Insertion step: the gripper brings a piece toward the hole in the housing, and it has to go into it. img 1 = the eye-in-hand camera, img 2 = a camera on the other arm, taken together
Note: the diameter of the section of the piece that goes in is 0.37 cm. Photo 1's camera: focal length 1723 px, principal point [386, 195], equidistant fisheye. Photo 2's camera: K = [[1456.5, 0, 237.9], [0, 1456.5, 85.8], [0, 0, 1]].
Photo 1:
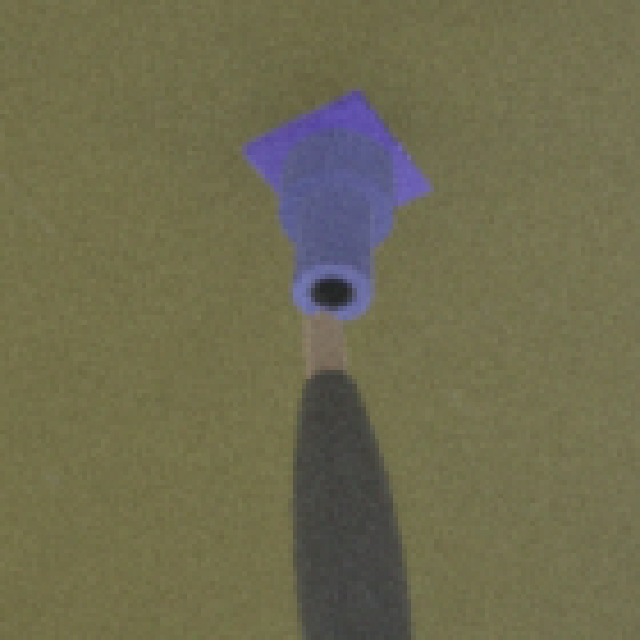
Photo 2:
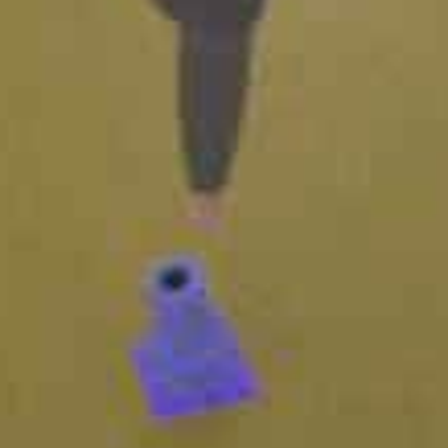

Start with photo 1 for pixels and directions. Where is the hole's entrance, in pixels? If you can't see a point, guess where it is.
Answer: [332, 293]

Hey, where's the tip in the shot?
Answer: [322, 323]

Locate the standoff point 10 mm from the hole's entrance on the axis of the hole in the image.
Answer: [328, 368]

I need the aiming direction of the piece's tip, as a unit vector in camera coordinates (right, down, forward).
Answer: [-0.09, -0.50, 0.86]

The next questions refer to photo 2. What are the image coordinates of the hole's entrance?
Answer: [175, 278]

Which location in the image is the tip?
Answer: [203, 231]

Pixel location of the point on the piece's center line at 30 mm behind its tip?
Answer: [213, 74]

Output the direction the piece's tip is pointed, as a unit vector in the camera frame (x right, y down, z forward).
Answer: [-0.05, 0.68, 0.74]

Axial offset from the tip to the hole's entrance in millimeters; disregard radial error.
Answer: 9.1 mm

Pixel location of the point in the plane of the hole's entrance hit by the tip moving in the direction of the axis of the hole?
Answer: [211, 280]

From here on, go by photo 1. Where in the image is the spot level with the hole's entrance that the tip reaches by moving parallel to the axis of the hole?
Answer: [325, 255]

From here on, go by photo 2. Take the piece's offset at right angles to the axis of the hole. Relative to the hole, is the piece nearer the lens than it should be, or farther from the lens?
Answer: Nearer

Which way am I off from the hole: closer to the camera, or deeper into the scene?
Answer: Closer to the camera.

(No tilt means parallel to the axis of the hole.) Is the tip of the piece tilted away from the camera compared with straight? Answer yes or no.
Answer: yes

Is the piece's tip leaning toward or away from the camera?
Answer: It's leaning away from the camera.

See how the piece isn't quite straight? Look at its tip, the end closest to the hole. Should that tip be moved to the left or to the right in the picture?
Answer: Right

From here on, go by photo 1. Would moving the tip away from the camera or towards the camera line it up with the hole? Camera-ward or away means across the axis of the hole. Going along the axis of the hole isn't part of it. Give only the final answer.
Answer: away

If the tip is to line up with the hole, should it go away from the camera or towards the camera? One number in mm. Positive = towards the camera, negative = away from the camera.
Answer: -4.9

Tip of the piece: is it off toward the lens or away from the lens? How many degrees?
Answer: Away from the lens, 11°

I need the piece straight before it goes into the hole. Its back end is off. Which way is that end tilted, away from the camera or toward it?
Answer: Toward the camera.
